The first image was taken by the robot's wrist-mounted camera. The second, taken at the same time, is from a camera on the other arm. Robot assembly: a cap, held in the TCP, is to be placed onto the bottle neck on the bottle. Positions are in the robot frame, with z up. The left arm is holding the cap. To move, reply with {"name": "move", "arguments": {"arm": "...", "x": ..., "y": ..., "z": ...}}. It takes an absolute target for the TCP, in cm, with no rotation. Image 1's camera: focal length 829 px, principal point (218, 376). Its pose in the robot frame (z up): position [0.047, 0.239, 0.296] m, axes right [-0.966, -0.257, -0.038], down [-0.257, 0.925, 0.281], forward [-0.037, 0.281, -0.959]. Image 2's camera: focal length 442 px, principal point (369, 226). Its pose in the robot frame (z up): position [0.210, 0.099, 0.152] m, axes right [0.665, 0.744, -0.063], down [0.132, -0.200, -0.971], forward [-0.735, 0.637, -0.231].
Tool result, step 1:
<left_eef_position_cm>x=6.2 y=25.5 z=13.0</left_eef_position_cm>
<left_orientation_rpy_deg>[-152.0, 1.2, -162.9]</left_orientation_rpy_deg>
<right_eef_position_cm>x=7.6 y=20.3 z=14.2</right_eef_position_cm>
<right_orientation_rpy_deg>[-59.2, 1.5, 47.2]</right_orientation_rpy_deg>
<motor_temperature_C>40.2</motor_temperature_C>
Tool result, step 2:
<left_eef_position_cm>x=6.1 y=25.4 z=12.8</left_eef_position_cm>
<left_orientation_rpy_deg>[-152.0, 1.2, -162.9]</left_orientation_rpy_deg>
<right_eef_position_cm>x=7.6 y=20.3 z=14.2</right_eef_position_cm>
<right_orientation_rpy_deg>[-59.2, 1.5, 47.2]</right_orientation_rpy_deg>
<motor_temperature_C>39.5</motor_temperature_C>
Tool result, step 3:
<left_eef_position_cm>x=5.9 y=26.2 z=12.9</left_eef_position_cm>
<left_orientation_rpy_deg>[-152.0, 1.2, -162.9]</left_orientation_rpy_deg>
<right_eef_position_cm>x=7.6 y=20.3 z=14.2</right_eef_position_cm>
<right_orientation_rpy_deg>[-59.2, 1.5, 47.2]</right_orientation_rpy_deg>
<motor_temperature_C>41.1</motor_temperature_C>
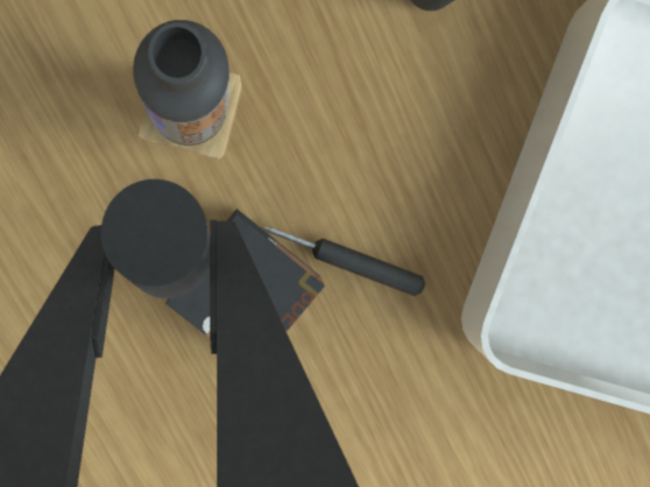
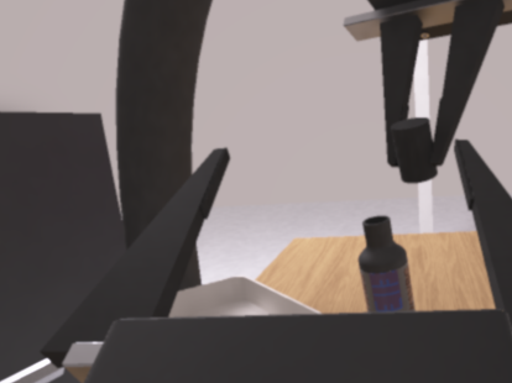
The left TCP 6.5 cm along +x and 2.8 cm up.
{"name": "move", "arguments": {"arm": "left", "x": 12.4, "y": 26.2, "z": 15.7}}

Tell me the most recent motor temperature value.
41.1 C

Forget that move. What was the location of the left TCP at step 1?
x=6.2 y=25.5 z=13.0
